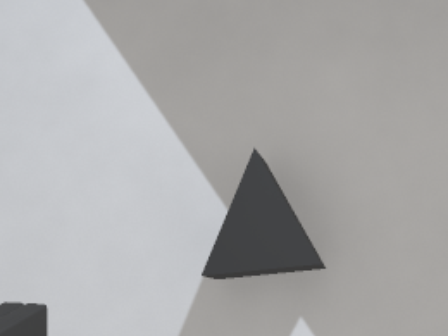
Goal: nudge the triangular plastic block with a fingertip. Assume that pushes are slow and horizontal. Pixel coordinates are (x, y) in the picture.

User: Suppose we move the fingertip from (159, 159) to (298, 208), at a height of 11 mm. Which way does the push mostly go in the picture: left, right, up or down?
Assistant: right

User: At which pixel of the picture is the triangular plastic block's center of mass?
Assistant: (264, 231)

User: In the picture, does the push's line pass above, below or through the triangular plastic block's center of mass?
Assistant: Above it

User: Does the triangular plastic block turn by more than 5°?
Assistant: Yes
